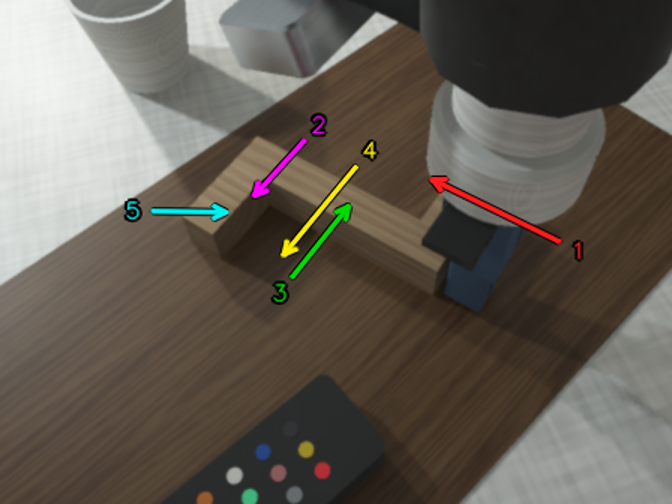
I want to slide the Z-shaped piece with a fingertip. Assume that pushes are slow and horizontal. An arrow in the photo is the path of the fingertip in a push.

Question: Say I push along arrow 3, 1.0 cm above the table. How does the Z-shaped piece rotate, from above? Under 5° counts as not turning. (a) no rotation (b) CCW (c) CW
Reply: a
